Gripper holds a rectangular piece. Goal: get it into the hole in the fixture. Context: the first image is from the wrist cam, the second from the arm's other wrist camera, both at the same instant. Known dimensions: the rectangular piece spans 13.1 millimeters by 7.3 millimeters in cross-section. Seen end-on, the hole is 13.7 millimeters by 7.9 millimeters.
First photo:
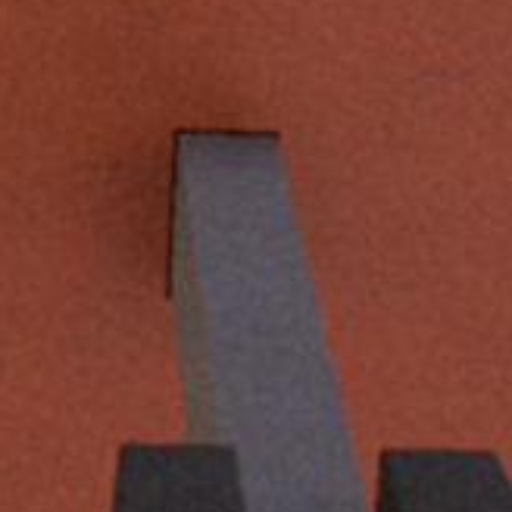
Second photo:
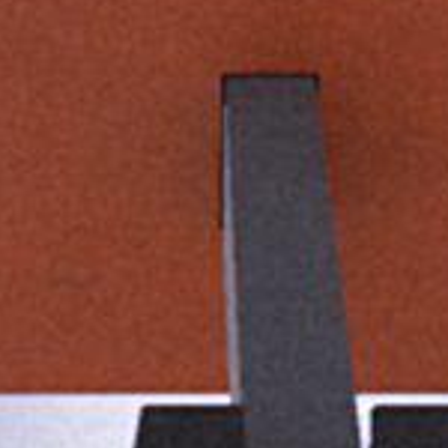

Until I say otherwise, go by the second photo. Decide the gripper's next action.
It's lined up and straight, so slide it straight in.
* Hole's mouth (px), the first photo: (222, 216)
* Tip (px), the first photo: (222, 217)
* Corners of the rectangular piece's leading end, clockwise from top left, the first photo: (178, 133), (275, 136), (265, 299), (170, 296)
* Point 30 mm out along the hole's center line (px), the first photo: (250, 373)
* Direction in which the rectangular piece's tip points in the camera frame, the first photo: [-0.05, -0.31, 0.95]
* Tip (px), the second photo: (268, 154)
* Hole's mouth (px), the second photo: (268, 153)
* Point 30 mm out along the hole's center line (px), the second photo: (281, 314)
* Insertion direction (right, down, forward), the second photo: [0.00, -0.51, 0.86]
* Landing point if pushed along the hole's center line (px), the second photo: (268, 153)
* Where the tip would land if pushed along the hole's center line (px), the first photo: (222, 216)
